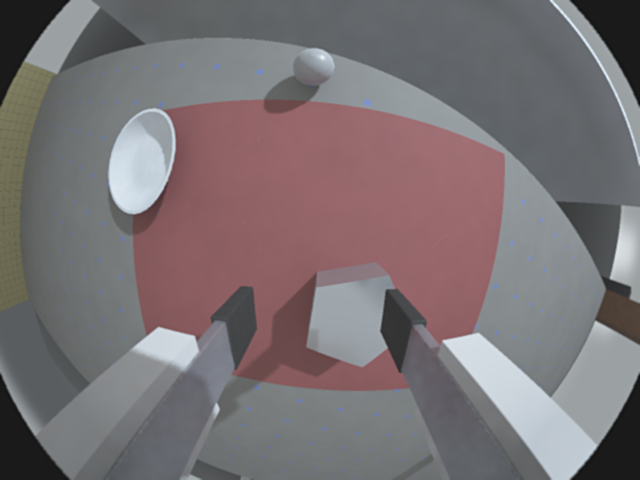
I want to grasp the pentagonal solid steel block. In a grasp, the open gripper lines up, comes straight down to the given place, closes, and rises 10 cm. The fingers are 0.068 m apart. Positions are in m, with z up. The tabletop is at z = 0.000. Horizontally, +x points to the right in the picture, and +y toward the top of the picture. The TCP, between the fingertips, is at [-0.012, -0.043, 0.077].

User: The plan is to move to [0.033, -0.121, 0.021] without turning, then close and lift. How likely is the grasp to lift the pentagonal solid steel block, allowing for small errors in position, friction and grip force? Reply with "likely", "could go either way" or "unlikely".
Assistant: unlikely
